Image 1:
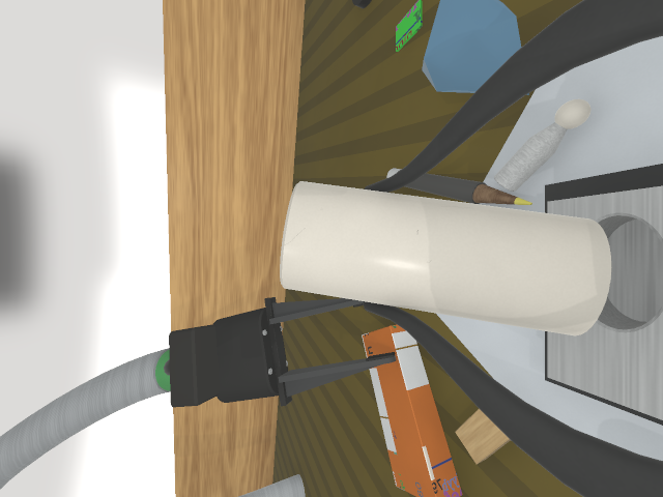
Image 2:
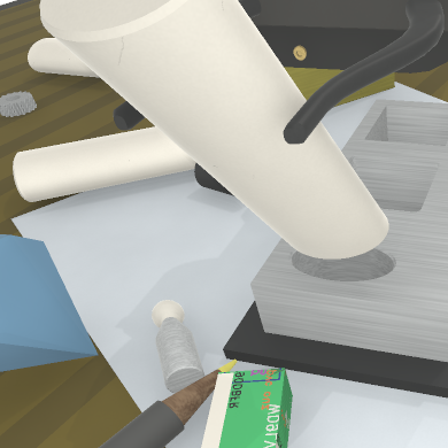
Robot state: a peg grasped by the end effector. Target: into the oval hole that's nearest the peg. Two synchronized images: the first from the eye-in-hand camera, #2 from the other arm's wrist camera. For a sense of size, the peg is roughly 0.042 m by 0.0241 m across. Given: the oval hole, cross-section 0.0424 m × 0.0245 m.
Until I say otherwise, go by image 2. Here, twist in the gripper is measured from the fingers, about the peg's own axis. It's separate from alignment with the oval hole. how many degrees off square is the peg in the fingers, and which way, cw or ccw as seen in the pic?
2° ccw
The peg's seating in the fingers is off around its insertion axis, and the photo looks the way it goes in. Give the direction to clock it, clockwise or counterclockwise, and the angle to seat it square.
clockwise, 2°
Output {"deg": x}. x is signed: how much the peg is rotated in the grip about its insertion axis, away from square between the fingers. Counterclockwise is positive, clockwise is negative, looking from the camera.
{"deg": 2}
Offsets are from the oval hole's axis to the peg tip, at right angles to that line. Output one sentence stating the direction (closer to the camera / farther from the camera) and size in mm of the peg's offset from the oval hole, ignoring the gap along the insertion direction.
The peg is 4.2 mm closer to the camera.
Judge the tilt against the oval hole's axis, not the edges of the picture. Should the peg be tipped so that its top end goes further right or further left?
right
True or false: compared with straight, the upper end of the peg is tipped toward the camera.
True
